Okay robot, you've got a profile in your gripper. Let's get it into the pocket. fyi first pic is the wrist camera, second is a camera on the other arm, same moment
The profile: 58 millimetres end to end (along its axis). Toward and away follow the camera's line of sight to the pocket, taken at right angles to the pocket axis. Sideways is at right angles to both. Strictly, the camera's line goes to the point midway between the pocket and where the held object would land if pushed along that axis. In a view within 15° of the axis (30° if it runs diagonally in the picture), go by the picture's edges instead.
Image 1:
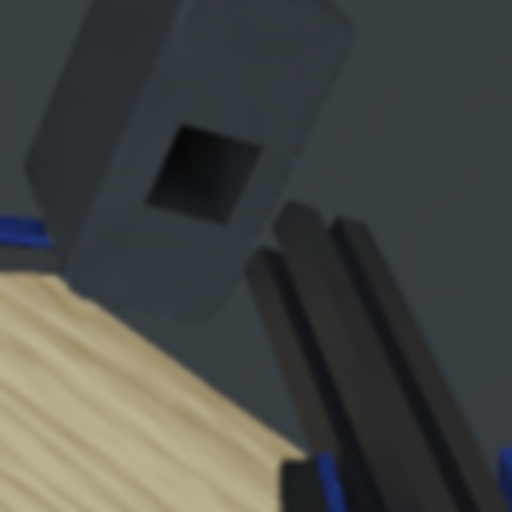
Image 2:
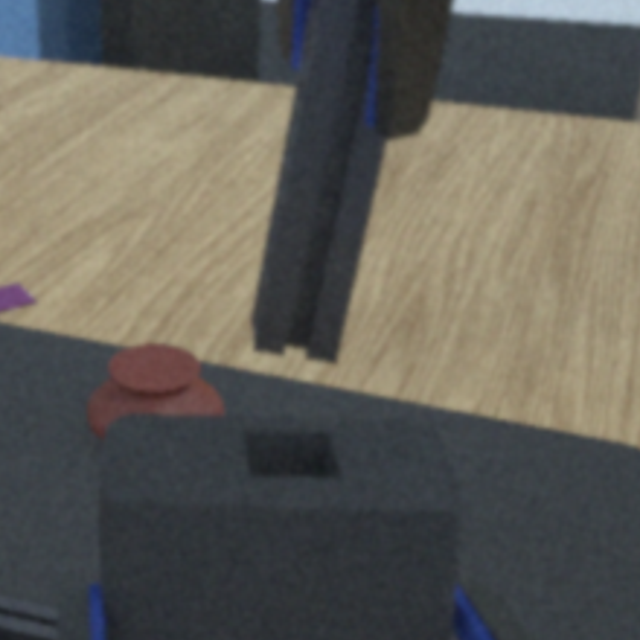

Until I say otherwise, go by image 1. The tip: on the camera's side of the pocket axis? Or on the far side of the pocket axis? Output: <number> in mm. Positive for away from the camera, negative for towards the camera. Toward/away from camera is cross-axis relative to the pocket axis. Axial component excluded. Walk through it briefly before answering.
Image 1: tip at (305, 247), pocket at (203, 175)
Image 2: tip at (291, 340), pocket at (290, 453)
Let g be the gap along the axis, d the offset away from image 1's camera, and s the offset to the right in image 1
s ≈ 5.2 mm
In image 1 it looks 12.0 mm out along the axis: 0.55 g + 0.84 d - 0.02 s = 12.0
In image 2 it looks 13.9 mm out along the axis: 0.87 g + 0.43 d + 0.26 s = 13.9
Solving: g = 10.8 mm, d = 7.3 mm
So: +7.3
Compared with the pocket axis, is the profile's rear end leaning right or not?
no
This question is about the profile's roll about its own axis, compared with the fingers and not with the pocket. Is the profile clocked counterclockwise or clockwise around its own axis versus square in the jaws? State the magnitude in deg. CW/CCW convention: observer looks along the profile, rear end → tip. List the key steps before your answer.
Across its tip, its midline runs from (283, 282) to (327, 211)
Square in the fingers, that would run from (303, 283) to (306, 210)
So it's rolled about 27° clockwise
So: 27° clockwise
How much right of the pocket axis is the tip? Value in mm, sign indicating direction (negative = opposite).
+5.2
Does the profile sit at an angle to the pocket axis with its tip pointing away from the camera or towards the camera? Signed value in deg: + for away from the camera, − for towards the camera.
-4
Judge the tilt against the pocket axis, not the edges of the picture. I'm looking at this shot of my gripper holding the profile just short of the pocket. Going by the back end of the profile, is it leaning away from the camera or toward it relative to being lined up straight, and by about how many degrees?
Away from the camera, 4°
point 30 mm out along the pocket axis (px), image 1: (293, 327)
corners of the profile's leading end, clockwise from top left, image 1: (287, 199), (367, 223), (321, 293), (243, 271)
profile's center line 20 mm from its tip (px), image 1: (361, 377)
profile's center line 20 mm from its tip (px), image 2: (324, 187)
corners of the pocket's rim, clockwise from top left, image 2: (244, 431), (329, 433), (341, 478), (249, 476)
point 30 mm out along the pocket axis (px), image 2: (304, 215)
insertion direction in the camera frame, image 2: [0.02, 0.93, 0.37]
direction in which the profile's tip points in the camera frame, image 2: [-0.11, 0.92, 0.38]
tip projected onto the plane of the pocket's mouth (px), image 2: (287, 417)
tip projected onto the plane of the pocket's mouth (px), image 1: (272, 198)
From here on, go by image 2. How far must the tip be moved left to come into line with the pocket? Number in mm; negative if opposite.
-0.6
